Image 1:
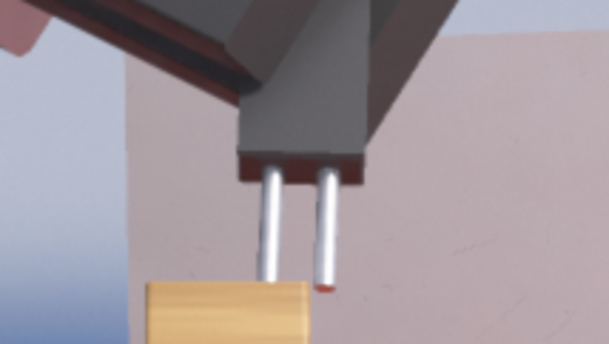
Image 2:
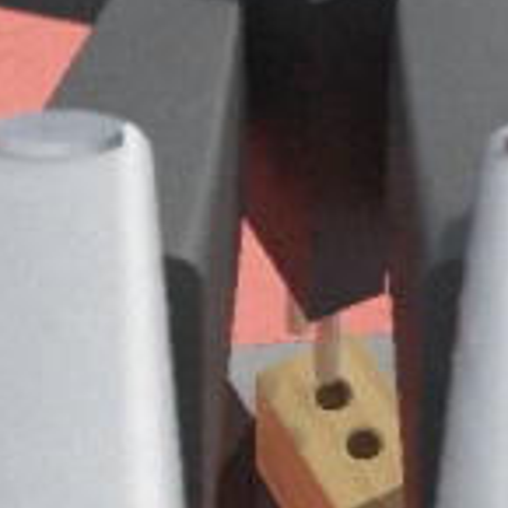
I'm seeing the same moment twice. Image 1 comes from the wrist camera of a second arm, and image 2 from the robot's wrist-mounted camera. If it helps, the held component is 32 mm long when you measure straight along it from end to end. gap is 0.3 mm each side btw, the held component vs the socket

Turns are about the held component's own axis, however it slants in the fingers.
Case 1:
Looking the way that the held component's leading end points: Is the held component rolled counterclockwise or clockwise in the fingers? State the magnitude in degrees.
counterclockwise, 27°

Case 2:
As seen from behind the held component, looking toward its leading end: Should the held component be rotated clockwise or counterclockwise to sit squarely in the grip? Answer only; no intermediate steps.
clockwise

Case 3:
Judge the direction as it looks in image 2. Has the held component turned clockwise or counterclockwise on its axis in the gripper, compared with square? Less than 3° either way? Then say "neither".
counterclockwise

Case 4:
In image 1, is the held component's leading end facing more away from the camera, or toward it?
toward

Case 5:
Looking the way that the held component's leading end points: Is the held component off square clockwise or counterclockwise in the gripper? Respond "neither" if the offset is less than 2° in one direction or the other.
counterclockwise
